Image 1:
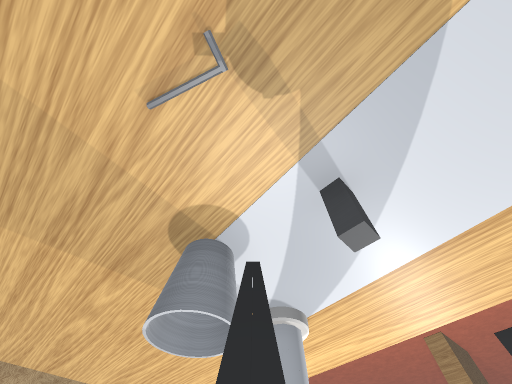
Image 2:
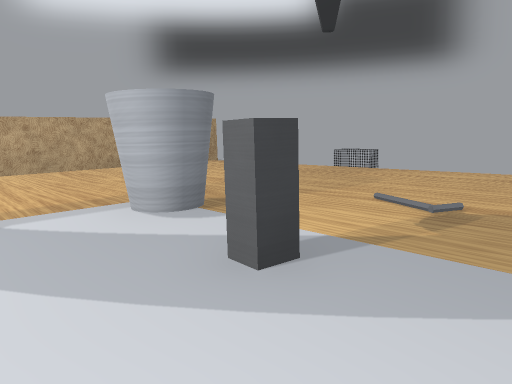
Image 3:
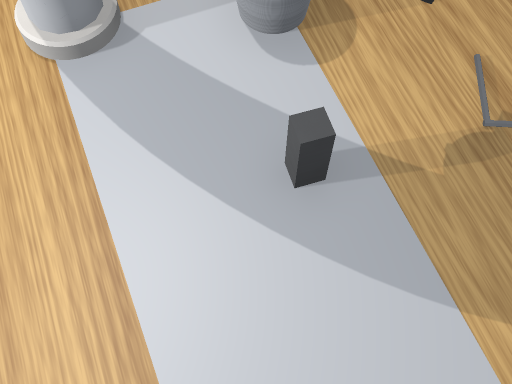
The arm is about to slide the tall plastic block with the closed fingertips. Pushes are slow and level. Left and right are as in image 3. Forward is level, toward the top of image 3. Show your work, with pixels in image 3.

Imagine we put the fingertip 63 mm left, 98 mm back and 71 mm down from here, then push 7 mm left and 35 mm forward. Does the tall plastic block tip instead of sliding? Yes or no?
Center of mass: (308, 149)
Path: (325, 184) to (312, 140)
The push is 54 mm up, and the edge of the base is 12 mm past the center of mass.
Tipping takes table friction over about 0.2, and most tables have more.
Answer: Yes
